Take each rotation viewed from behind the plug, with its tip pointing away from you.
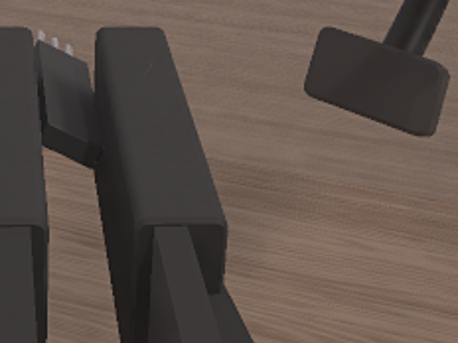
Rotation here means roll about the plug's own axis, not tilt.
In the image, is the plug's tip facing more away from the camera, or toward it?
Away
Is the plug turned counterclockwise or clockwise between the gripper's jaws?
Clockwise
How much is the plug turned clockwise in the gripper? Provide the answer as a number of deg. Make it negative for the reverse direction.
28
